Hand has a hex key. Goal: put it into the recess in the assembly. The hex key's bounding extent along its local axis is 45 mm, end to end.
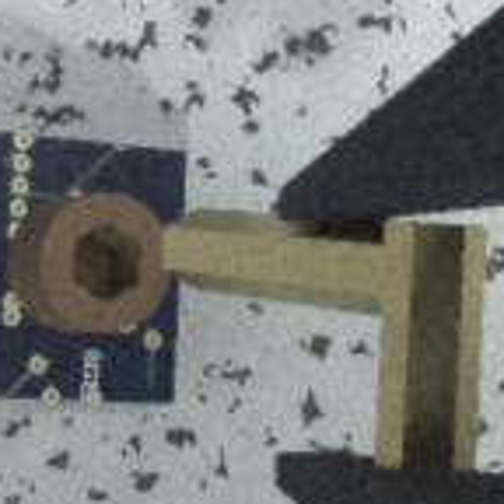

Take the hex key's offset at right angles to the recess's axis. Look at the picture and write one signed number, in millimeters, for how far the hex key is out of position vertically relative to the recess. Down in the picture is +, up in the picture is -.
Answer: -1 mm
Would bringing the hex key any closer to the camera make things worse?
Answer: No
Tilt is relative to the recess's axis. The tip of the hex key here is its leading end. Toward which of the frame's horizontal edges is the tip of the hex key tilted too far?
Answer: Toward the top edge
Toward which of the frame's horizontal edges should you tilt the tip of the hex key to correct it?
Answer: Toward the bottom edge
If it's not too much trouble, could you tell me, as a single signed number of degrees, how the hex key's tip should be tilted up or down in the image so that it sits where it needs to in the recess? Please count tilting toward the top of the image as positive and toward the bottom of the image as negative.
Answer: -4°
